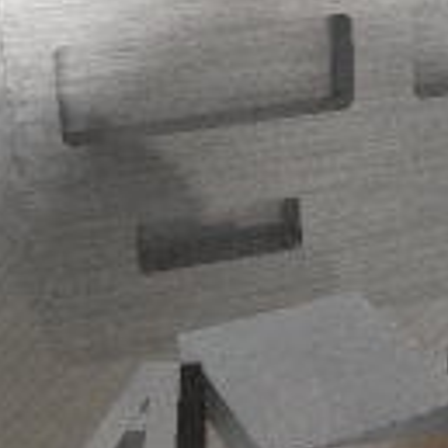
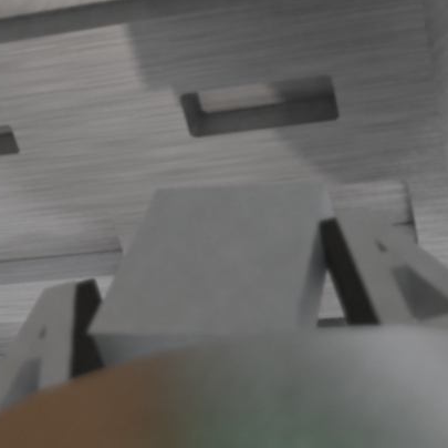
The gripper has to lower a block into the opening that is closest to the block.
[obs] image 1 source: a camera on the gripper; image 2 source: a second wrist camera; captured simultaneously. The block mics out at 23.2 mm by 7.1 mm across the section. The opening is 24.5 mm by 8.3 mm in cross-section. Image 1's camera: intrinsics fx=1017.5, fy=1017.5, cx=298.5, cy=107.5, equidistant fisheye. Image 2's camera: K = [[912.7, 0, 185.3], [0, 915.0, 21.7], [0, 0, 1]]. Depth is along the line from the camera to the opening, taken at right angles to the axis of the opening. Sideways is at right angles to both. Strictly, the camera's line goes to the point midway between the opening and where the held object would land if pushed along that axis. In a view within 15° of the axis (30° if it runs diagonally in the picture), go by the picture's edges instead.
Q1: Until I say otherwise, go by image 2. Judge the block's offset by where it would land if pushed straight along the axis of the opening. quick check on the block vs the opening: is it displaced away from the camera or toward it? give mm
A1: toward the camera, 1 mm
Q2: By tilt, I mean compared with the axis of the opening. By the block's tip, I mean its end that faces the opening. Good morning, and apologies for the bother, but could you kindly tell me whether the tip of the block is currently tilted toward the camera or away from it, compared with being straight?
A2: Toward
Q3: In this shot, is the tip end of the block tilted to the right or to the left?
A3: It's tilted to the right.
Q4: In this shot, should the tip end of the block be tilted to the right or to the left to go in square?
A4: It should be tilted to the left.
